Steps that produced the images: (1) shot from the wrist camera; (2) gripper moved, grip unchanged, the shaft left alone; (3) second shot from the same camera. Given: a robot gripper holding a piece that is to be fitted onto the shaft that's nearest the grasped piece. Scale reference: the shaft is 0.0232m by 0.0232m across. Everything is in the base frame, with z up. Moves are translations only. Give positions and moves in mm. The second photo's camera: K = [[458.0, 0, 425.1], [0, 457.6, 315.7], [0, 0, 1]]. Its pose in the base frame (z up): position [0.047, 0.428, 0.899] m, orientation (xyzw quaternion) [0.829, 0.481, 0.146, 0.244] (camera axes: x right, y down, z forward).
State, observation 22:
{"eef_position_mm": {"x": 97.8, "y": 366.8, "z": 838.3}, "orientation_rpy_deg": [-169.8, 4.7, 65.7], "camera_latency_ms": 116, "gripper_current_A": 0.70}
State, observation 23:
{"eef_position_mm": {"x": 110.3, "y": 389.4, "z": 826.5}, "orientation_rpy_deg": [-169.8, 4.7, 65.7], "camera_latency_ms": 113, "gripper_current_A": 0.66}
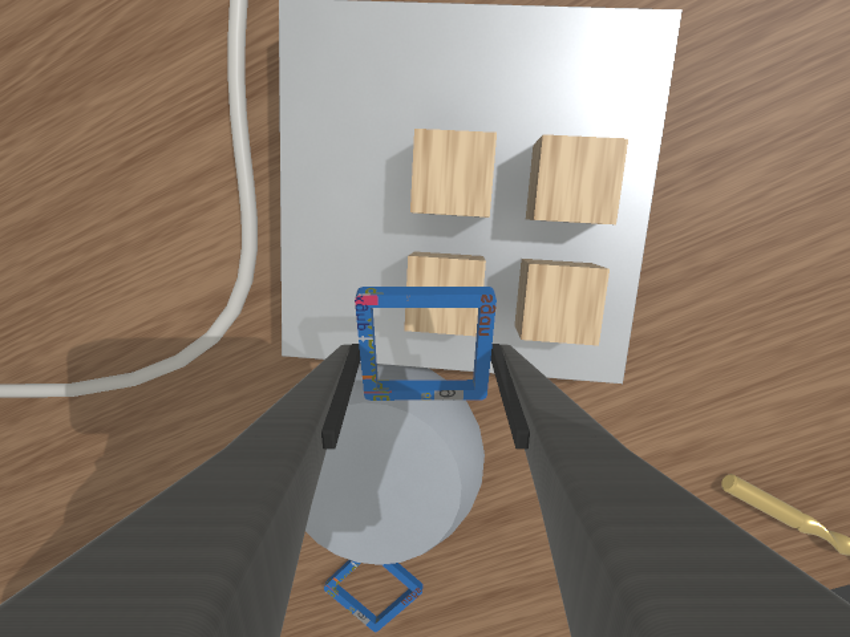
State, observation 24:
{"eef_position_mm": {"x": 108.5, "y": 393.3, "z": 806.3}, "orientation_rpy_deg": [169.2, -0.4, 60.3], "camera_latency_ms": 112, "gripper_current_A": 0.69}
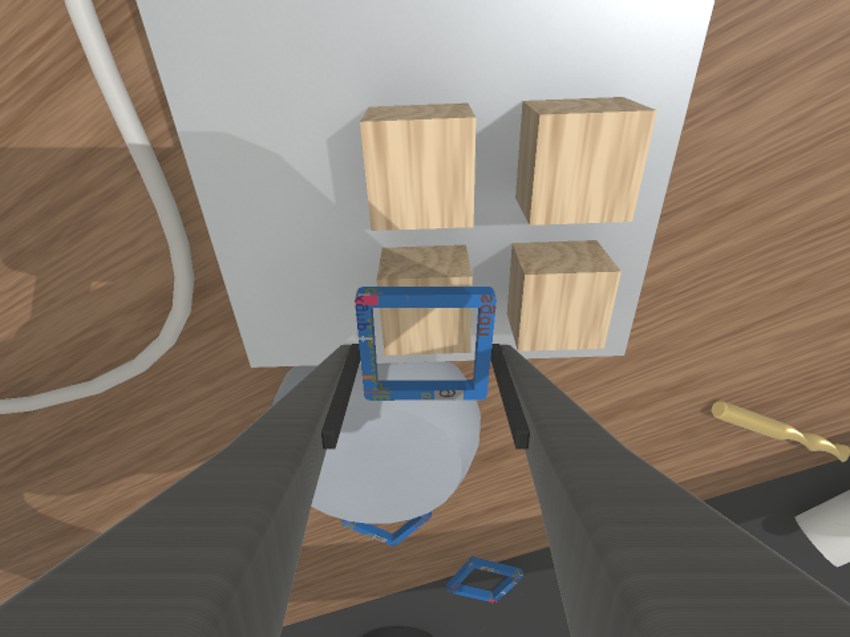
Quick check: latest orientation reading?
[169.2, -0.4, 60.3]
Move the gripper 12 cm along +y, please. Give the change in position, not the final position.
{"x": 0.0, "y": 120.0, "z": 0.0}
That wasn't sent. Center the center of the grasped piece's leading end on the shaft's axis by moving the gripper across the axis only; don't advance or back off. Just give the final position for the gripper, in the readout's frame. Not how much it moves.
{"x": 104.3, "y": 395.9, "z": 806.3}
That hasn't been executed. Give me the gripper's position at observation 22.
{"x": 97.8, "y": 366.8, "z": 838.3}
